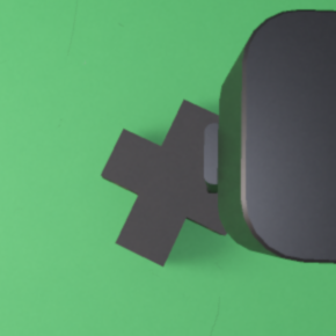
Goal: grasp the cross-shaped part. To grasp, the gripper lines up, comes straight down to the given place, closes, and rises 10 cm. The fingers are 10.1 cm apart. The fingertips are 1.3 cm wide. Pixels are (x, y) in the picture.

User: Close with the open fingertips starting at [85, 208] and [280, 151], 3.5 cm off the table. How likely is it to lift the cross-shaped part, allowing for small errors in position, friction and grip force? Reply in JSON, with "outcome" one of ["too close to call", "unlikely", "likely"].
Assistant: {"outcome": "unlikely"}
